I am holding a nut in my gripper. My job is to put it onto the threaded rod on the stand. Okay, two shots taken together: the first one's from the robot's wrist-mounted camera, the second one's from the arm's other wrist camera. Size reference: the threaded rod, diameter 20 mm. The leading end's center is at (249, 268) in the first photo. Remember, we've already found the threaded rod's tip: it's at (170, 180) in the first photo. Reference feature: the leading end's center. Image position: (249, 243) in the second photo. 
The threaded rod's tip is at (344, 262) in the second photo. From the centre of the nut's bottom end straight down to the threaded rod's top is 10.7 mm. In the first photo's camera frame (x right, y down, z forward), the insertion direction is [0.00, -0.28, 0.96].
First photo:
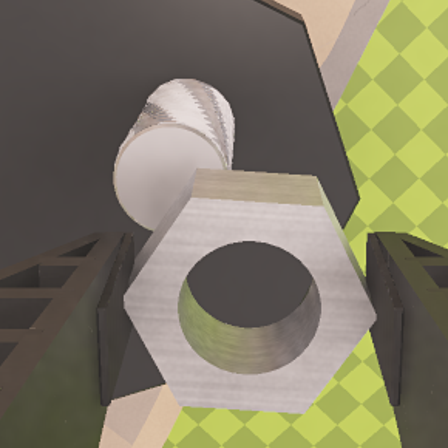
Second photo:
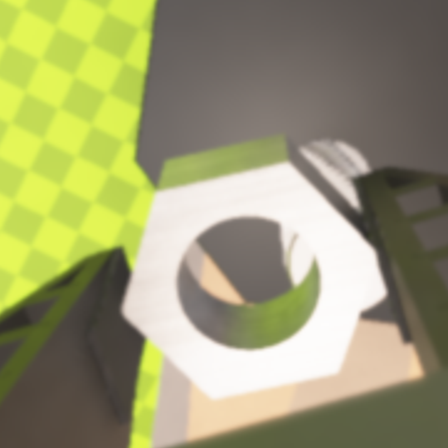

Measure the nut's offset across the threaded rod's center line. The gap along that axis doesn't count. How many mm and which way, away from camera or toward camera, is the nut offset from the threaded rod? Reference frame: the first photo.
10 mm away from the camera.
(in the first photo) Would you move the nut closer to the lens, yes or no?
Yes
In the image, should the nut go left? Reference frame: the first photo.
Yes
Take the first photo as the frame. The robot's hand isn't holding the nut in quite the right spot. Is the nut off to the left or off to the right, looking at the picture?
It's off to the right.
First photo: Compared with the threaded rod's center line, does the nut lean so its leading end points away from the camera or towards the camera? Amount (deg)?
0°
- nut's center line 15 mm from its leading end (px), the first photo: (249, 303)
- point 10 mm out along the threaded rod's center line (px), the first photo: (165, 196)
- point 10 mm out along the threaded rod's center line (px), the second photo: (350, 284)
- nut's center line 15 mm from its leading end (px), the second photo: (249, 279)
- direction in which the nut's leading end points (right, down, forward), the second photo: [0.00, -0.28, 0.96]
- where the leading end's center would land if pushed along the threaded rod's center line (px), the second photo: (248, 221)
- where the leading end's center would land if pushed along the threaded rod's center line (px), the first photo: (249, 246)
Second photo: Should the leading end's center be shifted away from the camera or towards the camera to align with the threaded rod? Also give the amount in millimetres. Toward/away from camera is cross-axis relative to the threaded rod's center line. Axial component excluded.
away, 9 mm
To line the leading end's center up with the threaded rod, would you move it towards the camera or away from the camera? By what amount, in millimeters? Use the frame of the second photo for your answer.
away, 9 mm
